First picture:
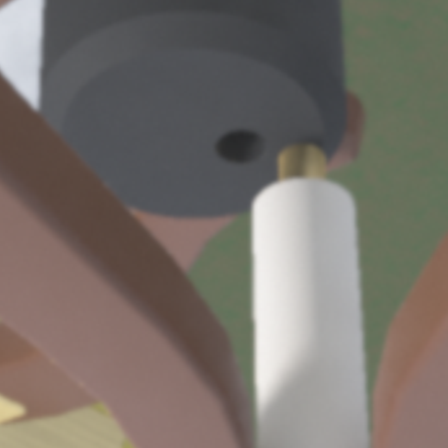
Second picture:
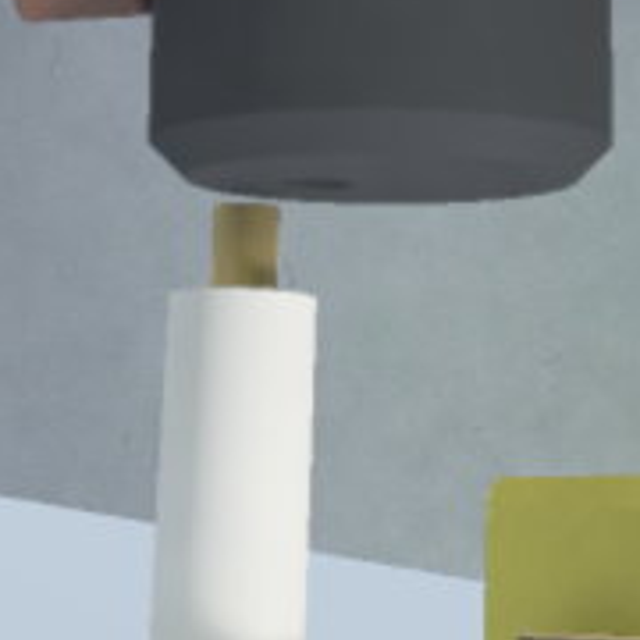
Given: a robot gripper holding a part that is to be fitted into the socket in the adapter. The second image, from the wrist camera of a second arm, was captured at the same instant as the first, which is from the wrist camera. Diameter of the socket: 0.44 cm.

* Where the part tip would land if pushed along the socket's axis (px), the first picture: x=301, y=149
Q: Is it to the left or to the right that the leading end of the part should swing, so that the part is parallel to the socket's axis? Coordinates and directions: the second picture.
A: Left
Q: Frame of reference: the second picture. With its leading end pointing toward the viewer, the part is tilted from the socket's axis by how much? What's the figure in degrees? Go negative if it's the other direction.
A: -1
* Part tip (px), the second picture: x=247, y=206
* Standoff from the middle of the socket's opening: 0.9 mm
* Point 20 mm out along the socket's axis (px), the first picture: x=245, y=342
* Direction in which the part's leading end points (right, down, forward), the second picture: [0.03, -0.97, 0.23]
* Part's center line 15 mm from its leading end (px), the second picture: x=235, y=465
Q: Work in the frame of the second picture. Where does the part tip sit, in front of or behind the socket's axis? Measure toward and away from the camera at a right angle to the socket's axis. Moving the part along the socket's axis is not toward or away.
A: Behind
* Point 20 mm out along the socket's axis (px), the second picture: x=309, y=539
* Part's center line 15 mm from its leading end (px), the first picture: x=307, y=305
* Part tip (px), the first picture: x=301, y=157
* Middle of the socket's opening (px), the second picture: x=314, y=184
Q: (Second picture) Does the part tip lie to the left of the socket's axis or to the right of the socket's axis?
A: Left
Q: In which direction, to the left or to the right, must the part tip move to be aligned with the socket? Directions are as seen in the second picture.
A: Right
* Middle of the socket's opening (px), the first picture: x=241, y=147
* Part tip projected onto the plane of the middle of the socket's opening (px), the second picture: x=247, y=191
